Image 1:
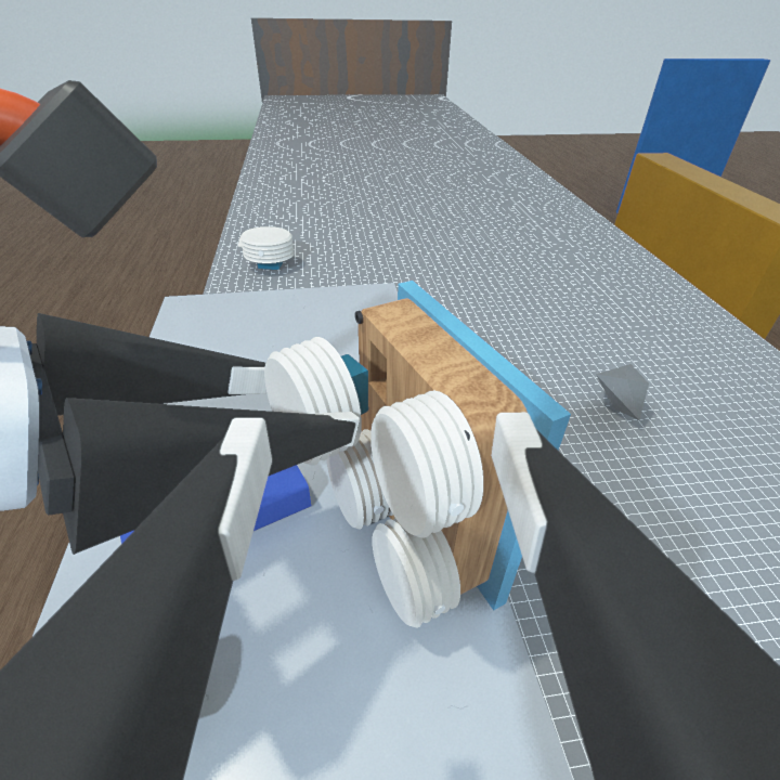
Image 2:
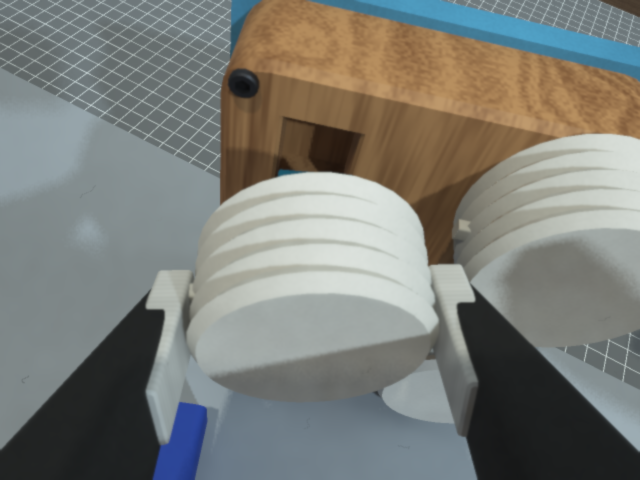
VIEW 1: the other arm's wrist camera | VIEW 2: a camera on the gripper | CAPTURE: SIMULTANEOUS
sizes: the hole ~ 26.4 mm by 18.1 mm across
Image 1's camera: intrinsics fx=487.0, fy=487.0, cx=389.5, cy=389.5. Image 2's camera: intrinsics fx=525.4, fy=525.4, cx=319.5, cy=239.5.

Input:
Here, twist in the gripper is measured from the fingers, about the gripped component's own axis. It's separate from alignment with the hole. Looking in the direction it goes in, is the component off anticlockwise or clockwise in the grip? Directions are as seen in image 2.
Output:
clockwise
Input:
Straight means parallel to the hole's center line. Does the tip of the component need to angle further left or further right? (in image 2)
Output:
Further right
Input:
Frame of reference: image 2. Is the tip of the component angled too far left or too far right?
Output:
Too far left
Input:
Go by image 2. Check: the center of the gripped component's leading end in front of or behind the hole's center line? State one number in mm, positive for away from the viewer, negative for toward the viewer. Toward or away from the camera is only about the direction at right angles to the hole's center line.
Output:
2.4
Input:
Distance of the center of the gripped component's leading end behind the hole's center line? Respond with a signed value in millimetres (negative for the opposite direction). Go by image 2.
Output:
2.4
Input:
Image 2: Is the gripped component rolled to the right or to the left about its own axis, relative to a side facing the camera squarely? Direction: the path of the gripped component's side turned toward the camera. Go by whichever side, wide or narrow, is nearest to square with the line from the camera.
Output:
Right
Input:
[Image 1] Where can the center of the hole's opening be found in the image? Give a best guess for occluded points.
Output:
[377, 371]
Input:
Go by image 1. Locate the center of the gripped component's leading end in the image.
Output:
[359, 382]
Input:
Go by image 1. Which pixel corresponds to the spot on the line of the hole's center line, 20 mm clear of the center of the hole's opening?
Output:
[339, 383]
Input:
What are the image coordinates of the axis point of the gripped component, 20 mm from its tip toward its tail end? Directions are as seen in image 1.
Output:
[323, 397]
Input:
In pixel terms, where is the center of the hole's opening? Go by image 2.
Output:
[313, 166]
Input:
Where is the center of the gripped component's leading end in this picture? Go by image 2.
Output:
[309, 206]
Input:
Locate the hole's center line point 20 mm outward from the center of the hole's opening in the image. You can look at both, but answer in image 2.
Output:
[300, 232]
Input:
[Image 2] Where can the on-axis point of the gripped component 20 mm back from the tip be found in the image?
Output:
[310, 278]
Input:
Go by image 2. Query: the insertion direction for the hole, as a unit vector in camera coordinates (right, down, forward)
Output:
[0.14, -0.81, 0.57]
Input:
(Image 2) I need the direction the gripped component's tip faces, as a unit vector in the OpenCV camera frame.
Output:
[-0.03, -0.82, 0.57]
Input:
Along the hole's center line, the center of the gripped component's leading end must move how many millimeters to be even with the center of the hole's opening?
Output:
10.3 mm
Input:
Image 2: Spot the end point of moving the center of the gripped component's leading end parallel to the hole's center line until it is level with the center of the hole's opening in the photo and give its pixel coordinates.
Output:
[315, 174]
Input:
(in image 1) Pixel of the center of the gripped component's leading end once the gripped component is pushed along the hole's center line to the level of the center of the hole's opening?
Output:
[378, 376]
